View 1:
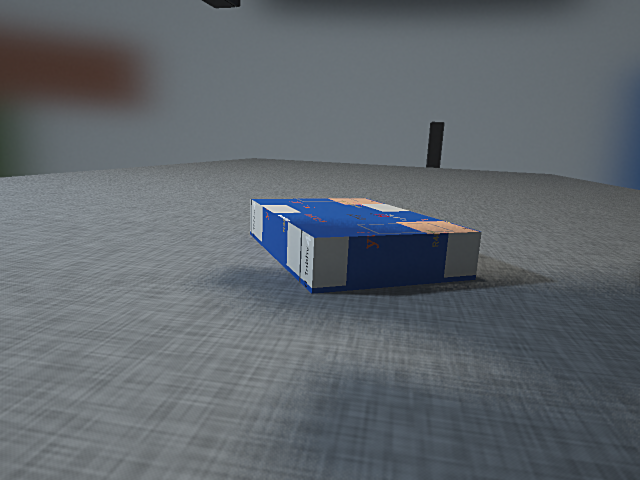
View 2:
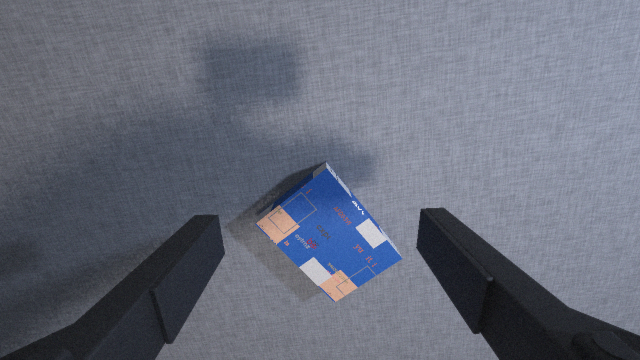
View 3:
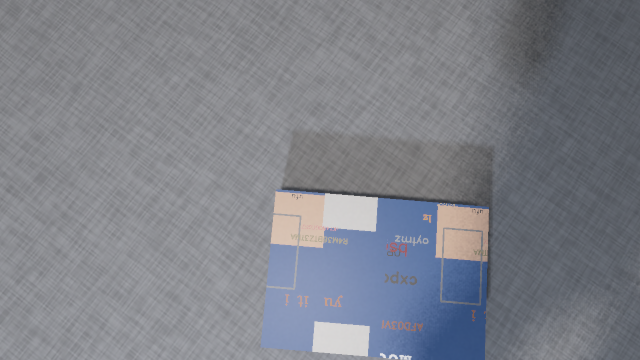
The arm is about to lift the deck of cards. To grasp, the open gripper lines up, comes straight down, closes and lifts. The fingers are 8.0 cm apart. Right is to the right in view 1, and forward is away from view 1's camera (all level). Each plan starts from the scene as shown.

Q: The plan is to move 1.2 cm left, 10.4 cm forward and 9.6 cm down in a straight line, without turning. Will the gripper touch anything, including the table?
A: Yes.

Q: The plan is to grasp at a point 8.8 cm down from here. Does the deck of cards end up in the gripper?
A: No

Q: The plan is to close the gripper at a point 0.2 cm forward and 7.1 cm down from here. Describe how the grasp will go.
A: The fingers miss it, and close on air.

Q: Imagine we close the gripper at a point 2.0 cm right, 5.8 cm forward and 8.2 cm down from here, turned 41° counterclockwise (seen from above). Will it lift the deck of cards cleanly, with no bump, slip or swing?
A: No

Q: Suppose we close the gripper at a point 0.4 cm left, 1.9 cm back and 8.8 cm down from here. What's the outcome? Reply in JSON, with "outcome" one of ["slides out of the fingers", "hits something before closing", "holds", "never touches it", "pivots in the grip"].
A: {"outcome": "never touches it"}

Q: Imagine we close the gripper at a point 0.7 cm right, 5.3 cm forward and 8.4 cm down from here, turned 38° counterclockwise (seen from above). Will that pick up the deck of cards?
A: Yes

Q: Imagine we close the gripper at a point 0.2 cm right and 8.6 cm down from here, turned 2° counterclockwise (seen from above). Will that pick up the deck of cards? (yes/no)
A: no

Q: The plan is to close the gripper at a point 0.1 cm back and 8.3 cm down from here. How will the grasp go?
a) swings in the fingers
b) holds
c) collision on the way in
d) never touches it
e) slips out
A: e

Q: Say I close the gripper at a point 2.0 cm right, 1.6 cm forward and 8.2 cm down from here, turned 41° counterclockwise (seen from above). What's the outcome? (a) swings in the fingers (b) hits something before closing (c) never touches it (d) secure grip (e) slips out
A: d

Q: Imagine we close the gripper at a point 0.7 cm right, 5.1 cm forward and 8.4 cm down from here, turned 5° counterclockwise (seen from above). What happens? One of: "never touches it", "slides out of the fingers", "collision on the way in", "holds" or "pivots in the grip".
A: collision on the way in
